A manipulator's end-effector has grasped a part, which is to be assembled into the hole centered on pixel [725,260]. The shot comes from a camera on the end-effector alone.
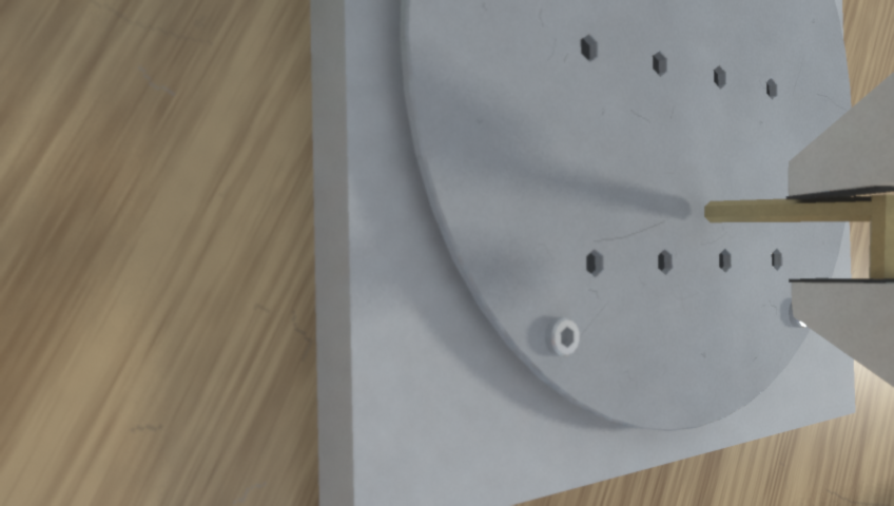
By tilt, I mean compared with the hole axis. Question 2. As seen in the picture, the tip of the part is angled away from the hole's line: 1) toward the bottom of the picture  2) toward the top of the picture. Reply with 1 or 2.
2
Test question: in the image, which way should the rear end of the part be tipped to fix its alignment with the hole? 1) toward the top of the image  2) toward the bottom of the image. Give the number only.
1
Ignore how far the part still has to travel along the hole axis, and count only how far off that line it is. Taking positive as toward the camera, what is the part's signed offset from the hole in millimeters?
+8.4 mm
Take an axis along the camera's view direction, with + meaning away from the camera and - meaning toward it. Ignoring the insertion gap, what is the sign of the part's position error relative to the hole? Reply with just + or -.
-
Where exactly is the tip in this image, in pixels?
[708, 211]
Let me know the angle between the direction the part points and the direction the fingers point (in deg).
14 degrees
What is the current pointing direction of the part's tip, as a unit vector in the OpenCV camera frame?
[-0.60, -0.03, 0.80]
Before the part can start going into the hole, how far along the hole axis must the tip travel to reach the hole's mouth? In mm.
2.2 mm
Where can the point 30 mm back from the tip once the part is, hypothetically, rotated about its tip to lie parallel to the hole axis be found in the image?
[855, 199]
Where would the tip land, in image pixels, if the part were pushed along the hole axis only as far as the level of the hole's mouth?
[699, 212]
